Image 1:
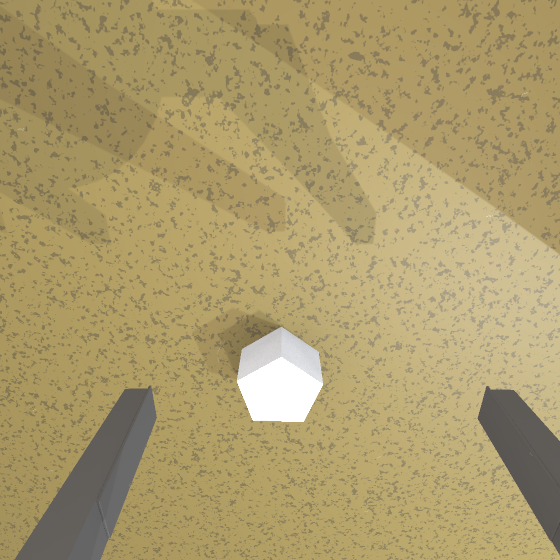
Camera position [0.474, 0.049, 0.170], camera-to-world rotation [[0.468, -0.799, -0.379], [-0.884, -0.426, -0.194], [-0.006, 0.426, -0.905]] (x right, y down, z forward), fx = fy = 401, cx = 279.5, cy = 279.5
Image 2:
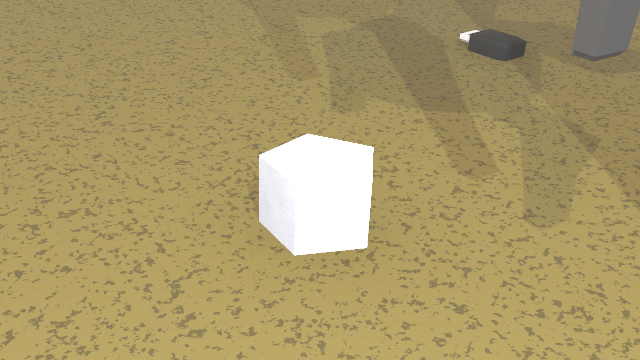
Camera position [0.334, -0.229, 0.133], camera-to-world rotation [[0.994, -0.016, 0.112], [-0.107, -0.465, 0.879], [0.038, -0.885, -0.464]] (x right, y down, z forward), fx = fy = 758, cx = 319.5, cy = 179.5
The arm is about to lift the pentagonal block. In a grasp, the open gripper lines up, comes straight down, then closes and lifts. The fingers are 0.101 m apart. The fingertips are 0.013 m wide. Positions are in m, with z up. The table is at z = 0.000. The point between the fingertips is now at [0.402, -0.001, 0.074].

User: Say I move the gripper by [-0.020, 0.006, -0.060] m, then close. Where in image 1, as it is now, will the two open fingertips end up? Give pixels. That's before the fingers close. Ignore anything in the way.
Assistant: [164, 334] and [383, 334]

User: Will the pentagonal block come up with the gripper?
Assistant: No.

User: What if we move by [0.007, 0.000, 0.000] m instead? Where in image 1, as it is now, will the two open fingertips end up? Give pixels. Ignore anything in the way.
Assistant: [162, 385] and [497, 386]

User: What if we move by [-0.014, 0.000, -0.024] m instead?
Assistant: [159, 383] and [428, 384]

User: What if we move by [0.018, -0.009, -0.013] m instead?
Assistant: [211, 345] and [521, 346]

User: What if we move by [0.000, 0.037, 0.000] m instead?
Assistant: [35, 355] and [382, 356]
